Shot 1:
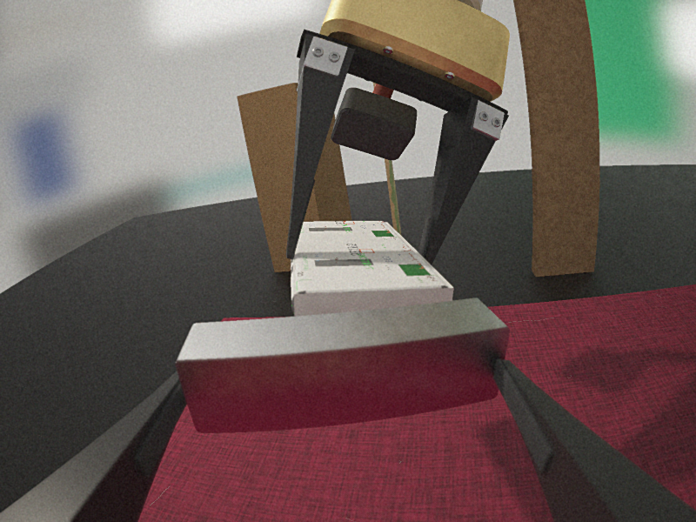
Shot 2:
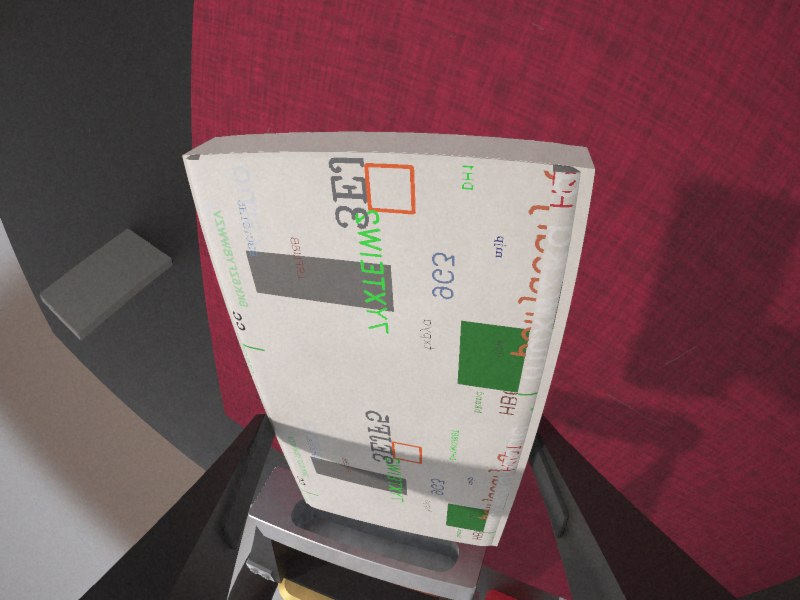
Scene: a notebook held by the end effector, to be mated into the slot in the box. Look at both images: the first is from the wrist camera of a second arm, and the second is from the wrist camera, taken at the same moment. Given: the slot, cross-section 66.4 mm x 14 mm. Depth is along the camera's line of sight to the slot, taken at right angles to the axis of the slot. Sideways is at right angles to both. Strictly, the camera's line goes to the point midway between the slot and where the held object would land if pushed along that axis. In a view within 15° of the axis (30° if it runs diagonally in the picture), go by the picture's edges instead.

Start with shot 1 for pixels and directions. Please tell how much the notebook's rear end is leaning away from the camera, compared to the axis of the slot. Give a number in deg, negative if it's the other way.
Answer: 0
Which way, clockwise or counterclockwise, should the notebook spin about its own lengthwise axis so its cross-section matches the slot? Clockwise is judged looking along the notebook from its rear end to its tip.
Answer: Clockwise
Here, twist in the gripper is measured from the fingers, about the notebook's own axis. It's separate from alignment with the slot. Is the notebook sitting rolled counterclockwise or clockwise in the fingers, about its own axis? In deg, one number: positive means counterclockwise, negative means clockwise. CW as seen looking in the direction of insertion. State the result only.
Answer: -17
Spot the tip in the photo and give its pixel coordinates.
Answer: (375, 302)
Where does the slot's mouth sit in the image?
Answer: (353, 340)
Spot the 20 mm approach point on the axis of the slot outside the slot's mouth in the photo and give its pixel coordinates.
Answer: (345, 312)
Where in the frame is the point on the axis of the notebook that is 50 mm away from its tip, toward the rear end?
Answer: (354, 260)
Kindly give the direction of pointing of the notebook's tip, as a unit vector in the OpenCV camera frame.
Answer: [0.13, 0.31, -0.94]
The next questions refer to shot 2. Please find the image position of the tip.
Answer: (400, 514)
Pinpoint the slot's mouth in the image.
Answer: (371, 534)
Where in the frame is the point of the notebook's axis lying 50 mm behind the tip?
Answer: (390, 423)
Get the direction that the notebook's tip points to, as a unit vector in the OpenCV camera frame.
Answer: [0.05, 0.81, 0.59]
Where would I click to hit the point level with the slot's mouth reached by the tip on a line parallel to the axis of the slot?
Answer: (403, 543)
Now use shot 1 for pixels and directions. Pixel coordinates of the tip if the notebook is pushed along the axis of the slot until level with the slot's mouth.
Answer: (392, 337)
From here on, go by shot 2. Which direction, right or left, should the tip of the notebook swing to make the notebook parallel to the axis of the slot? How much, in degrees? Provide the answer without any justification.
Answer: 0 degrees
